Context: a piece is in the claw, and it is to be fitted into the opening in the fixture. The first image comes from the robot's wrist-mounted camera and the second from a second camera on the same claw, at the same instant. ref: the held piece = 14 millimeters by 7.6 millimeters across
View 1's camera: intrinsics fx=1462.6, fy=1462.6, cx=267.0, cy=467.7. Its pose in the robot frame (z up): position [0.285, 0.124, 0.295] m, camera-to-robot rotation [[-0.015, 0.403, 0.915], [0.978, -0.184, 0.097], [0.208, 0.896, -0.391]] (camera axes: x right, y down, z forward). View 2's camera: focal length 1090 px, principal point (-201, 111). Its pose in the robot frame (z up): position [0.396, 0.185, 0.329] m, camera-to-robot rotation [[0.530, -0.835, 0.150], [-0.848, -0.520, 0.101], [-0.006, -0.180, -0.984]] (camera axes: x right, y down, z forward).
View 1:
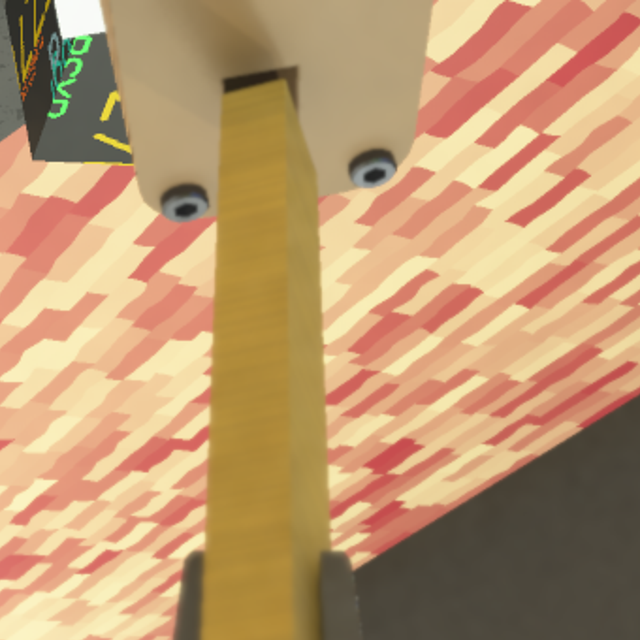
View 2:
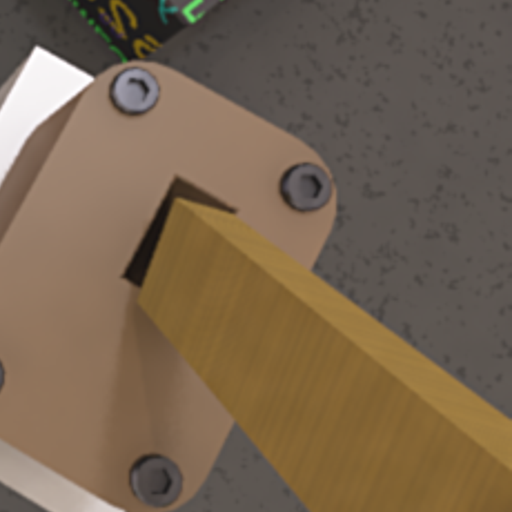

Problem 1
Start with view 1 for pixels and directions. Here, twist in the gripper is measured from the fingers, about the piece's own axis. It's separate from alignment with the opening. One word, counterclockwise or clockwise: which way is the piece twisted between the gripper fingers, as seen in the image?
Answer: counterclockwise
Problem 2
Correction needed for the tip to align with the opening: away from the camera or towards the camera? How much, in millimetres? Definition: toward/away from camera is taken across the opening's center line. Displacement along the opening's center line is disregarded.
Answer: 2.3 mm away
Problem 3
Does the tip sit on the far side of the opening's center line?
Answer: no
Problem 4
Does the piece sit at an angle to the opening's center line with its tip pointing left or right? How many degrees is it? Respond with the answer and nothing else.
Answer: 8 deg right
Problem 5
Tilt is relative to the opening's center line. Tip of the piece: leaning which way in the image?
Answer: Right
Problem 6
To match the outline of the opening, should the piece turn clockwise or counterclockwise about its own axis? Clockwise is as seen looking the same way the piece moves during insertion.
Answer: clockwise
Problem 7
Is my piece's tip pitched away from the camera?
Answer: Yes.
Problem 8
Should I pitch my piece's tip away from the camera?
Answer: No.
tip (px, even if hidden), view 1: (270, 133)
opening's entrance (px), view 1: (261, 113)
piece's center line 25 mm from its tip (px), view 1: (270, 272)
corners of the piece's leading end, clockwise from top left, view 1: (227, 95), (281, 80), (312, 170), (259, 183)
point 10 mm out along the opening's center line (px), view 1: (279, 182)
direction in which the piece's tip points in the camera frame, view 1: [0.00, -0.74, 0.67]
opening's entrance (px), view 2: (179, 243)
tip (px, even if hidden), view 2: (183, 256)
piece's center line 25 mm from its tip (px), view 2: (268, 337)
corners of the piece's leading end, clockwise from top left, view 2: (176, 201), (226, 215), (189, 311), (140, 297)
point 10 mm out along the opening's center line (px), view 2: (208, 238)
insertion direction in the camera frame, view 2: [0.01, 0.18, 0.98]
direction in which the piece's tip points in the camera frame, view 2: [0.00, -0.20, 0.98]
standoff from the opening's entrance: 4.7 mm
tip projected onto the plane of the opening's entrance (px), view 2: (170, 258)
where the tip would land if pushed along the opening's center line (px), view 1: (262, 101)
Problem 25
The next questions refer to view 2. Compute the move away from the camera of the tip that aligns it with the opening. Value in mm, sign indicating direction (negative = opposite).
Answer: 1.6
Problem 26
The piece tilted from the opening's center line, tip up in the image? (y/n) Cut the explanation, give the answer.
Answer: yes
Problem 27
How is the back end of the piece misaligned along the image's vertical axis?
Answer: Tilted down
